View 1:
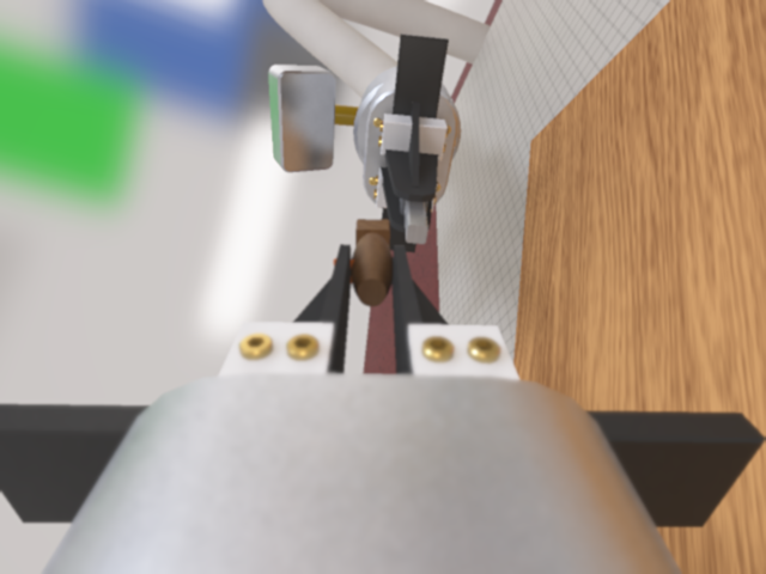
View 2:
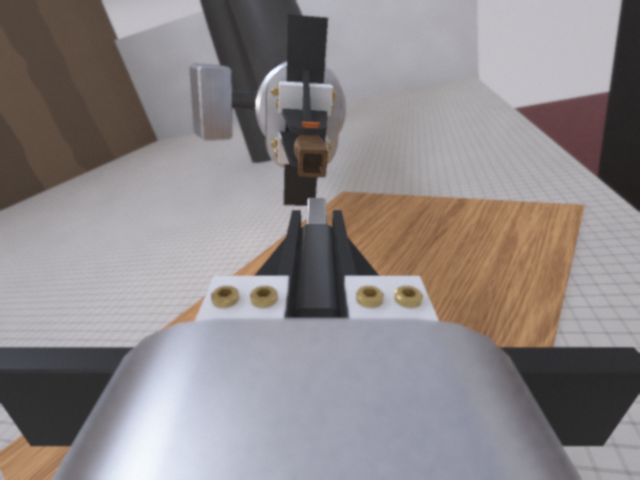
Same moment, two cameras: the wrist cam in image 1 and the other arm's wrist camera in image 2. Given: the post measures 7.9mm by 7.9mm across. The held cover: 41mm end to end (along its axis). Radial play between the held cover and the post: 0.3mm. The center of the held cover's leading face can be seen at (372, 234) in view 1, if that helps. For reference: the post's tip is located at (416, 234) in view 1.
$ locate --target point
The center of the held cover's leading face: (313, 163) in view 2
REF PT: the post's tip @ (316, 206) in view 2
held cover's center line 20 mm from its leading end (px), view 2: (310, 151)
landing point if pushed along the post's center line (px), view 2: (312, 168)
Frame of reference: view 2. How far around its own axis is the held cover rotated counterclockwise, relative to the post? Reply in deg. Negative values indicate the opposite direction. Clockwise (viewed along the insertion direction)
4
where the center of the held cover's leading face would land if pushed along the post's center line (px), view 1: (373, 226)
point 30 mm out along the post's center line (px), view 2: (316, 181)
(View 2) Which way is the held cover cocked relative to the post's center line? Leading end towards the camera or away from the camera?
towards
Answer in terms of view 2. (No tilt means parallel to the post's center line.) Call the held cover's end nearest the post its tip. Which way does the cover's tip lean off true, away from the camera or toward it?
Toward
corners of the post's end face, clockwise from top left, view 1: (408, 224), (428, 226), (425, 244), (405, 242)
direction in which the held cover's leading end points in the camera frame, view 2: [0.07, 0.46, -0.89]
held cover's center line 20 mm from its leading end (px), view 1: (372, 258)
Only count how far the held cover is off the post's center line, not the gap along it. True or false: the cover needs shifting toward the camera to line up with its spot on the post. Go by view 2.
False
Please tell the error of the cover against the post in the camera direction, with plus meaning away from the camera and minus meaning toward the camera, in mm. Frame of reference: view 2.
-17.1 mm
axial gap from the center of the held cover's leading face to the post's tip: 6.1 mm
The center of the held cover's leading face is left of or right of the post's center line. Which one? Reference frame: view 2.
left
